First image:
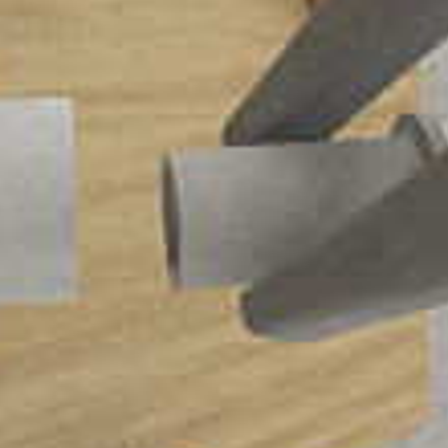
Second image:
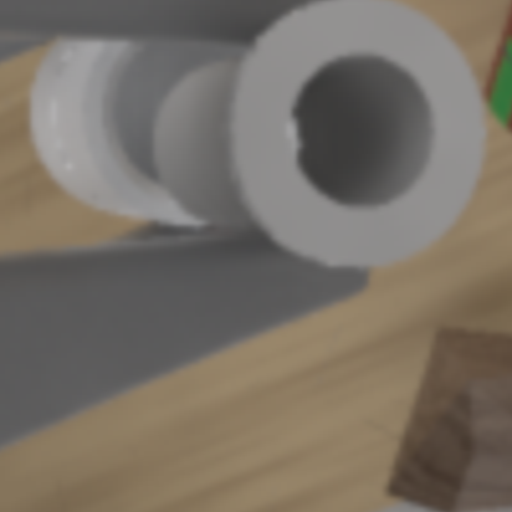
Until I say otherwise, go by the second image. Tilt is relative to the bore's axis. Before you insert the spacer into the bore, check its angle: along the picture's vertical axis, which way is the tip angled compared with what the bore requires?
Down

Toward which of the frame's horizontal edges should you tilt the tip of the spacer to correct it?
Toward the top edge

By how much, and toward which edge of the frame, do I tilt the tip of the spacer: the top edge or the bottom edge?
3° toward the top edge

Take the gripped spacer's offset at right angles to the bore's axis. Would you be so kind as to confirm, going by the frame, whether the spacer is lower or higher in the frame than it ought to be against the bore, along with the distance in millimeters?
Lower, 3 mm
